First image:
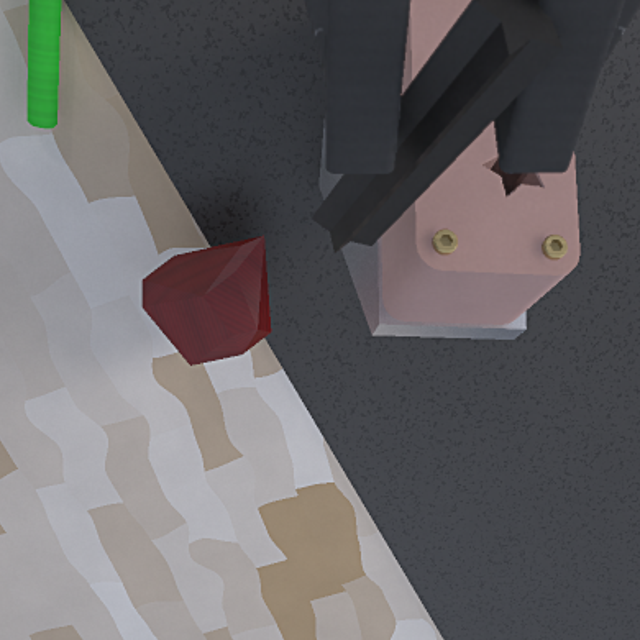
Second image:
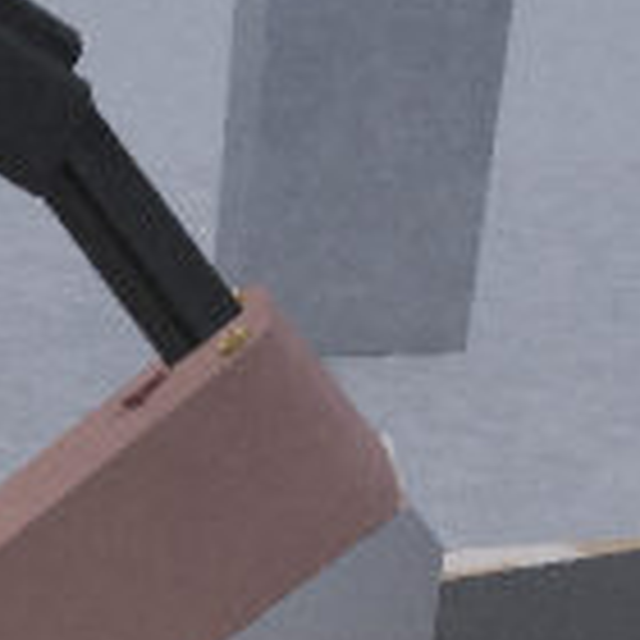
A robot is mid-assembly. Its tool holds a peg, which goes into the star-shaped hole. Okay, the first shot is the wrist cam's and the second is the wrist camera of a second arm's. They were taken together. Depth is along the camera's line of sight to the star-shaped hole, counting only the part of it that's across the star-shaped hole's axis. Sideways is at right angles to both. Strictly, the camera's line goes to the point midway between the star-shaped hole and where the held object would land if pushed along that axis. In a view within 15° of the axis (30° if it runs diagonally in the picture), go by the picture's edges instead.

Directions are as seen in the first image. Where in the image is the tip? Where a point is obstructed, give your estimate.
[344, 223]

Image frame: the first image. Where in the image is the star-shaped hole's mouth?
[515, 165]

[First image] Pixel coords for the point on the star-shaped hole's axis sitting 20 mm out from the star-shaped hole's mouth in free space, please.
[556, 110]

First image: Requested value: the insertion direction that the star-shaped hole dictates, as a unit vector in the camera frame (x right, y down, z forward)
[-0.13, 0.15, 0.98]

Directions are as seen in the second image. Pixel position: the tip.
[208, 338]

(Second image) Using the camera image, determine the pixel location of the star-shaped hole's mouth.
[142, 393]

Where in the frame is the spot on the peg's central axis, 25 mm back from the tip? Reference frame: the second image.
[89, 177]

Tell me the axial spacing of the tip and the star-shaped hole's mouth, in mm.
7.7 mm

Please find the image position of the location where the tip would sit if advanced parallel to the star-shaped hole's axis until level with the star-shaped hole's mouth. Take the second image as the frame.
[244, 385]

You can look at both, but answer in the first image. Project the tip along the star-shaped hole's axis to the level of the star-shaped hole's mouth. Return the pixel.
[338, 240]

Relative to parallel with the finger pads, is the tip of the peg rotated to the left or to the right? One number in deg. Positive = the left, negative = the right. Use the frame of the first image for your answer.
18

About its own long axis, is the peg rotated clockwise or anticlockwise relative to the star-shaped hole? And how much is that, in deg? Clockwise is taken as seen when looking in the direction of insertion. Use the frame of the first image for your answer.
0 degrees

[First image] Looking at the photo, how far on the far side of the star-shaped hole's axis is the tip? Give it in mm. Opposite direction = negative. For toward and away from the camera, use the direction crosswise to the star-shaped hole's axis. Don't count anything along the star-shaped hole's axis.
-32.7

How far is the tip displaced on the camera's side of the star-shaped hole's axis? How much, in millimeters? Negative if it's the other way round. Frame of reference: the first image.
32.7

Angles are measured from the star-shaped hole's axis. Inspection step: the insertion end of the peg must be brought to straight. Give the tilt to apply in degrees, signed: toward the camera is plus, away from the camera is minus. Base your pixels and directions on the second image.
-10°
